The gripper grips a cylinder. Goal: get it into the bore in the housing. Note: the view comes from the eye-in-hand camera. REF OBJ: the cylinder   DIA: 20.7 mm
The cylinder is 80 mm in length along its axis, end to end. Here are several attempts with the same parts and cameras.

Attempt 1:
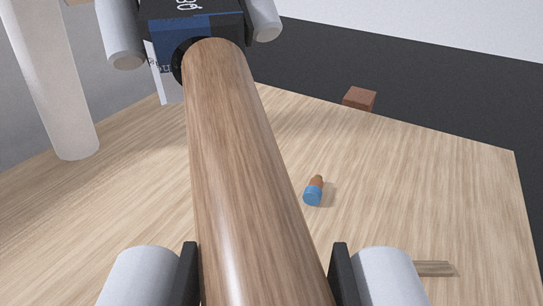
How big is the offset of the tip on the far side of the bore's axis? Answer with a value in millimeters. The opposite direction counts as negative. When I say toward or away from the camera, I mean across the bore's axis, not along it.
-1.6

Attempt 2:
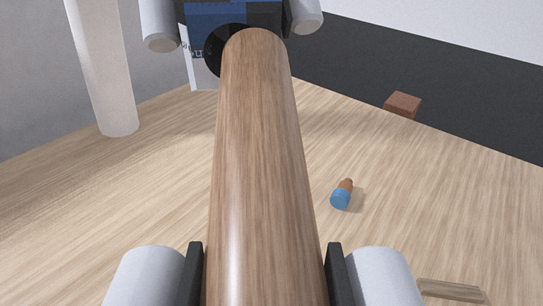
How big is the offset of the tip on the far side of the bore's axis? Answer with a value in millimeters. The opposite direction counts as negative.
0.1

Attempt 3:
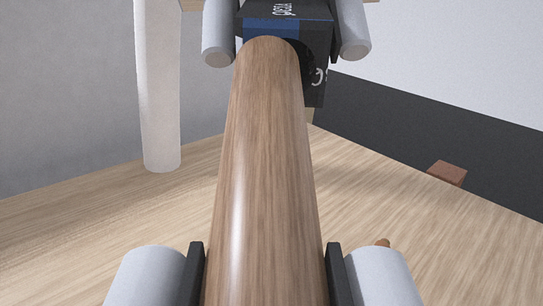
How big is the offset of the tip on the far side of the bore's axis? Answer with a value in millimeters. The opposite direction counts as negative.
-1.9

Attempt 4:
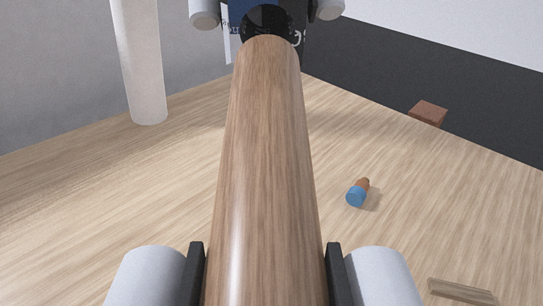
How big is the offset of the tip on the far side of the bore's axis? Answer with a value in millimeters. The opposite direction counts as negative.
-0.1

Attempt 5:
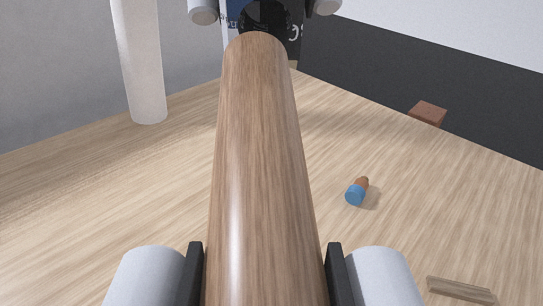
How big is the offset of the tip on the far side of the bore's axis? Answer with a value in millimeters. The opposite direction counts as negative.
-0.1
